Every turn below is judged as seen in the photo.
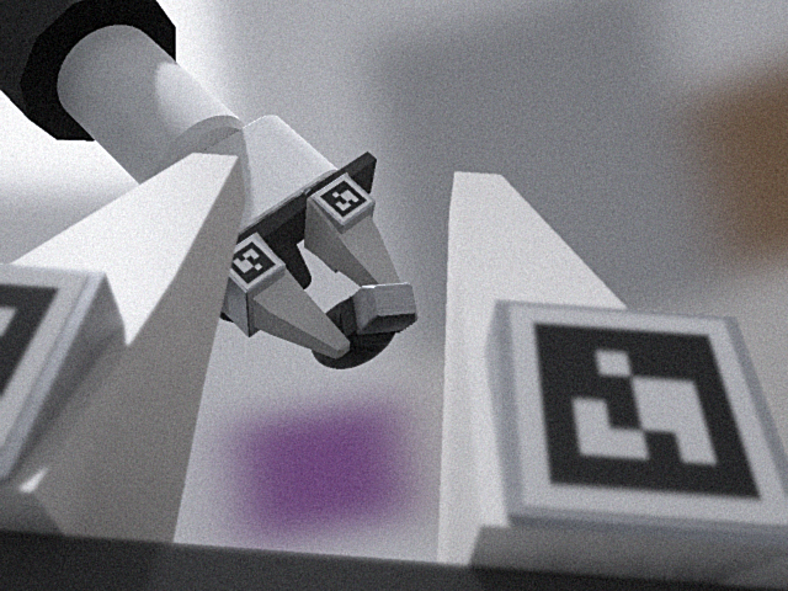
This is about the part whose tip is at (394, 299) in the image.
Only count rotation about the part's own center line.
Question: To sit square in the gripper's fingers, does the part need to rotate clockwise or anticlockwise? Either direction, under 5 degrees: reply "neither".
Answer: Anticlockwise

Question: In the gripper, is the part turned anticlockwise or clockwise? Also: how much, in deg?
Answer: Clockwise, 32 degrees
